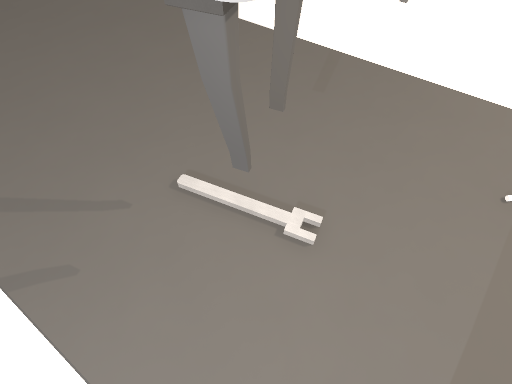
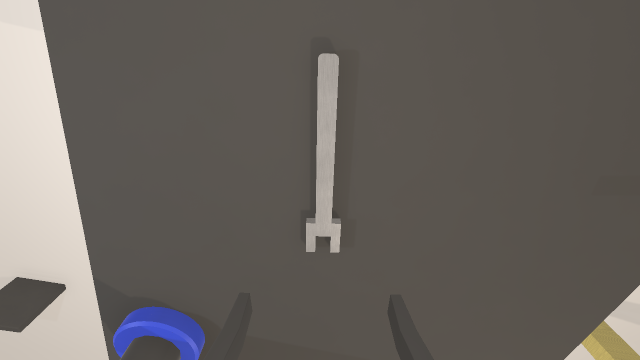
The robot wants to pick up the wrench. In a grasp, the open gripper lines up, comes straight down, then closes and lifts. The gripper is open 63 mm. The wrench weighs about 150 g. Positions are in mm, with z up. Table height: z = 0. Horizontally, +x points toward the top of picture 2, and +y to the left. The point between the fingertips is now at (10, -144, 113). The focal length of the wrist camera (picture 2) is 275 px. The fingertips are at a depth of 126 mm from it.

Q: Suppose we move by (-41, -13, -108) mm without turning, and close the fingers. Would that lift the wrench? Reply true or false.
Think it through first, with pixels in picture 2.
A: Open fingertips: (299, 231) and (371, 231)
Their height above the table: 5 mm
Way in: clear.
The fingers overlap it by 3 mm from their tips.
Width at the pads: 29 mm
Once gripped, the pads press on it head-on.
Weight: about 150 g
Center of mass: (324, 176), 53 mm horizontally from the middle of where it's gripped
The pads can hold that.
Answer: true

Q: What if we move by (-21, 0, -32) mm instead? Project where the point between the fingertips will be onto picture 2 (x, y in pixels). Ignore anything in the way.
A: (320, 283)

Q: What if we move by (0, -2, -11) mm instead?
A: (325, 284)

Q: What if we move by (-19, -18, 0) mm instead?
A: (355, 330)

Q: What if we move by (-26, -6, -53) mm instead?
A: (329, 264)

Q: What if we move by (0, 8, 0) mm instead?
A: (301, 303)

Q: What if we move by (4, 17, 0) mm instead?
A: (282, 296)

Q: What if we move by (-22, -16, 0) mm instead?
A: (352, 334)
